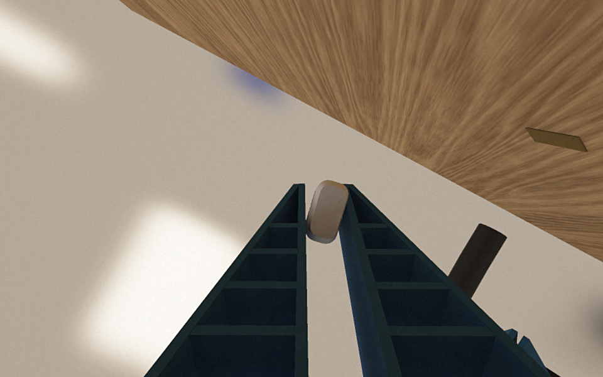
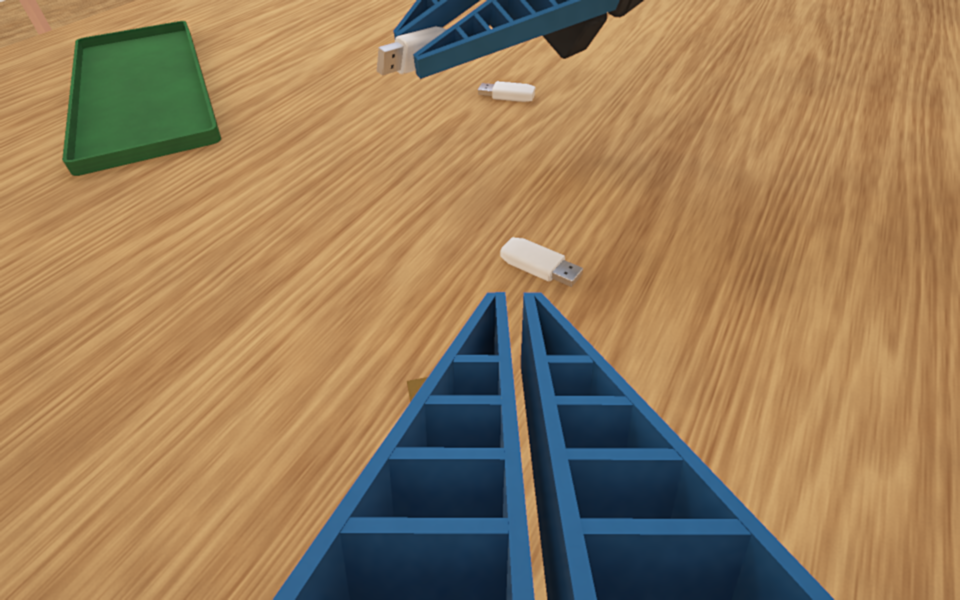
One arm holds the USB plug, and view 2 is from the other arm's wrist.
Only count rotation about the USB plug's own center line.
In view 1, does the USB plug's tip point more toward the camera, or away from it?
away
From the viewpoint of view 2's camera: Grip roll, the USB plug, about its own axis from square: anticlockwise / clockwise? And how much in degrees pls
17° anticlockwise
